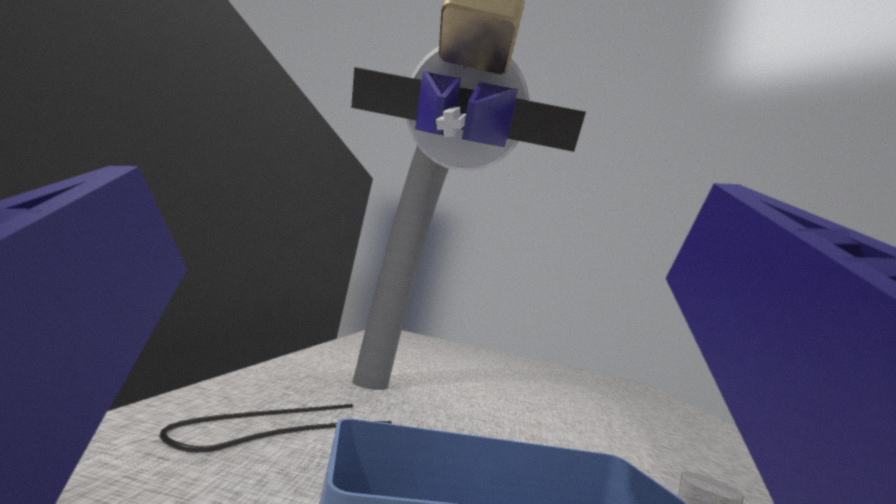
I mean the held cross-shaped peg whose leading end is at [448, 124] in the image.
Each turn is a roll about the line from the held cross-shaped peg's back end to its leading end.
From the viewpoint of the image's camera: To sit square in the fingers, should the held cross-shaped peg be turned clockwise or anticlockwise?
Clockwise
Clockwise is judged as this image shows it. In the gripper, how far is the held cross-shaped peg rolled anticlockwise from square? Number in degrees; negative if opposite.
12
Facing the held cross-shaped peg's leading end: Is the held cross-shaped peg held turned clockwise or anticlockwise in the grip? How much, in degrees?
12 degrees anticlockwise
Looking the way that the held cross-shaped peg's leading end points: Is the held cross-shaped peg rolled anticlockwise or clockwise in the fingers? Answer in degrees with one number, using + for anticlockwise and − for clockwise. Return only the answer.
-12
